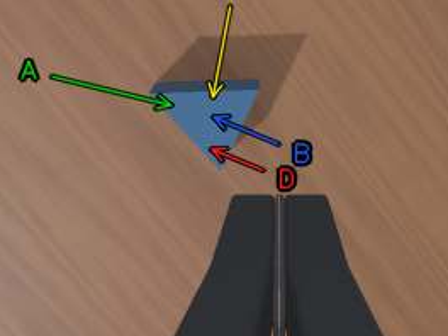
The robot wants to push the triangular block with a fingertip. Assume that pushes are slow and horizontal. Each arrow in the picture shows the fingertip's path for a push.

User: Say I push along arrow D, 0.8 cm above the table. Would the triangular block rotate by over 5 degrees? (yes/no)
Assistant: yes
